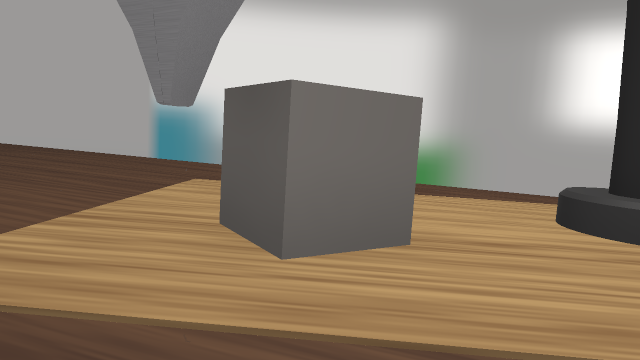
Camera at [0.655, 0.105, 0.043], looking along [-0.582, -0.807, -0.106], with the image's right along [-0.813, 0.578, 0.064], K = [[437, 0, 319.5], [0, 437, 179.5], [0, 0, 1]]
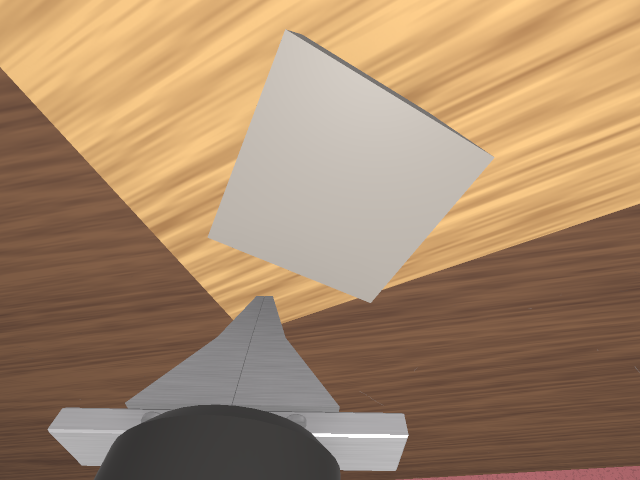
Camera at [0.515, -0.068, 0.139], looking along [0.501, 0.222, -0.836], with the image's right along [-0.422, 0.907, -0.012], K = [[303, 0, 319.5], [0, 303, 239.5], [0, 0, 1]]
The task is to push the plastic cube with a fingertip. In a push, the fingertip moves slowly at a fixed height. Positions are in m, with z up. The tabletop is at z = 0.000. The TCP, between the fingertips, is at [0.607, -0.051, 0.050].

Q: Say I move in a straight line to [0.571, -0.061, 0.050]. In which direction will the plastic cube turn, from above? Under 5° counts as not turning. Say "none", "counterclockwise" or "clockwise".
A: clockwise

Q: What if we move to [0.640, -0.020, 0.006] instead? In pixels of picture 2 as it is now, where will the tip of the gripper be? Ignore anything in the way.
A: [308, 303]

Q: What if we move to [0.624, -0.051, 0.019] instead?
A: [265, 283]

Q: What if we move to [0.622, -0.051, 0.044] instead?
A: [257, 315]

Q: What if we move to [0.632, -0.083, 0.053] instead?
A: [173, 323]
